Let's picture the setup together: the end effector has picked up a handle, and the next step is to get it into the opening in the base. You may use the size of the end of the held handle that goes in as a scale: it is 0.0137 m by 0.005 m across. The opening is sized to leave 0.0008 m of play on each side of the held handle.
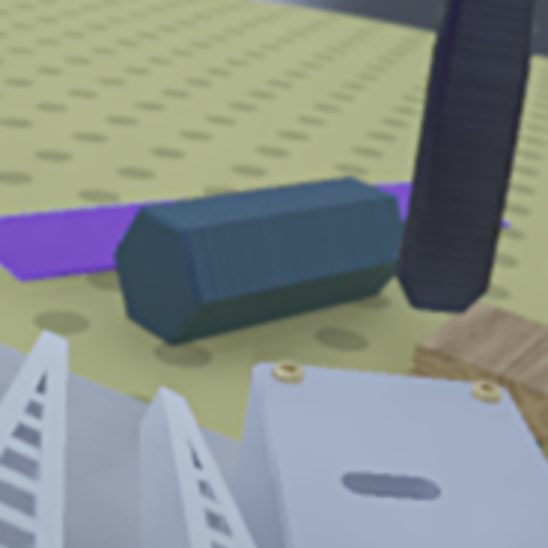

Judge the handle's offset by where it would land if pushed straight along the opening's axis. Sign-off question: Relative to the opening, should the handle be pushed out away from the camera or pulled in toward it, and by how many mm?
In toward the camera, 4.3 mm
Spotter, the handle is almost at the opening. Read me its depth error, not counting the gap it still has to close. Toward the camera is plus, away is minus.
-4.3 mm
